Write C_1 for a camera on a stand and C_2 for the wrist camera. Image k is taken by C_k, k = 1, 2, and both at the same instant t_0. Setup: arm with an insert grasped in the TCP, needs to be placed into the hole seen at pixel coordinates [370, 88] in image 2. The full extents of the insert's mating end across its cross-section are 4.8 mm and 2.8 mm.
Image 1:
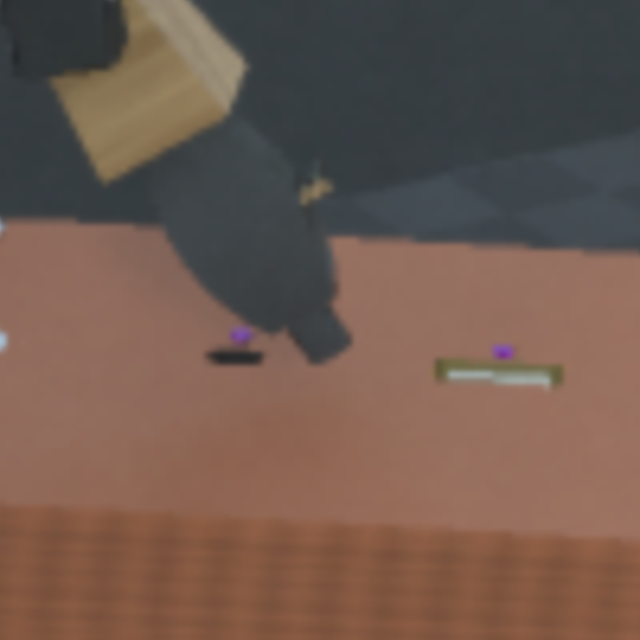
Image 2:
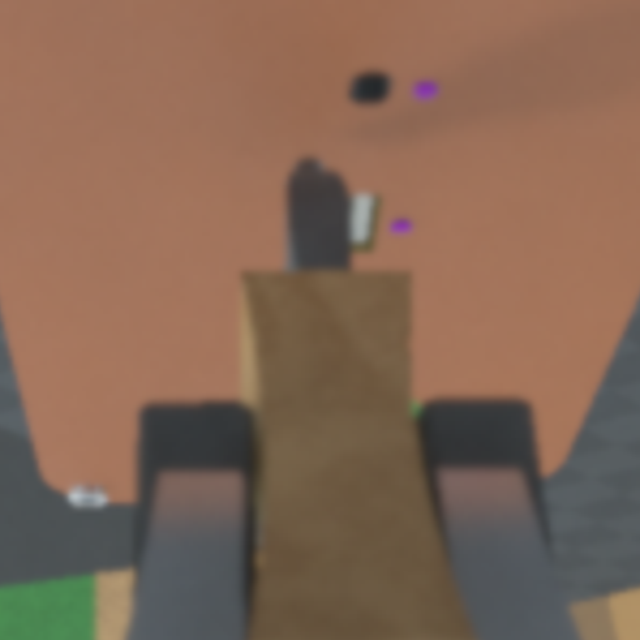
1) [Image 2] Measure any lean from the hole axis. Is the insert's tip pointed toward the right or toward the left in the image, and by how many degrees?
Toward the left, 2°
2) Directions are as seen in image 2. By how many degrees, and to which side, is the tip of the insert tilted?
2° to the left
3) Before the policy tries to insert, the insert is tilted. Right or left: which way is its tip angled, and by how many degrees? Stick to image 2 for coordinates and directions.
Left, 2 degrees
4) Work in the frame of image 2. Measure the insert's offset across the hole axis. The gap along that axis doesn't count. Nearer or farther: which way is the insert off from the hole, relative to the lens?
Farther
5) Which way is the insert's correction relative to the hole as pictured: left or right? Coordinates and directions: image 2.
Right
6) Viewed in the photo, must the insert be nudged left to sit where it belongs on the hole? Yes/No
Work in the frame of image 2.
No
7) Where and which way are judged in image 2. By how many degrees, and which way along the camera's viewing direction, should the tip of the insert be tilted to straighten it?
33° toward the camera
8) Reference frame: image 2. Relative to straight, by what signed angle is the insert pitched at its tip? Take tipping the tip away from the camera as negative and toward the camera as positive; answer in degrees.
-33°
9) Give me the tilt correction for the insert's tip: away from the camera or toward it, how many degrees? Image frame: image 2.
Toward the camera, 33°
